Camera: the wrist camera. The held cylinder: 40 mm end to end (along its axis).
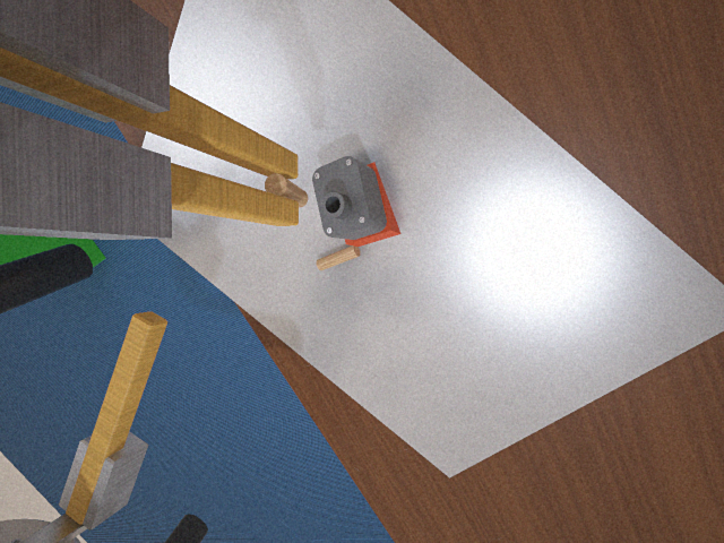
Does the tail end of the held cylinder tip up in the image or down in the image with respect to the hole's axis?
Up
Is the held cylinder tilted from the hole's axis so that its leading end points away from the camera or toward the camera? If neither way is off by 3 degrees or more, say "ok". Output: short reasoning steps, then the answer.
Leading end at x=299, y=198
30 mm back along its center line: x=282, y=189
If it were straight, that would be at x=263, y=188
The difference has a component of 15.7 px toward the camera
At about 1.61 px/mm, that's 15.7 / 1.61 = 9.8 mm
Its tail end leans asin(9.8 / 30) = 19° that way, so its leading end points away from the camera
Final answer: Away
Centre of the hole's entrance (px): x=332, y=204
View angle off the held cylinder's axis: 18 degrees
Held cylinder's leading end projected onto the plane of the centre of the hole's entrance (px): x=331, y=207
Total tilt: 20 degrees
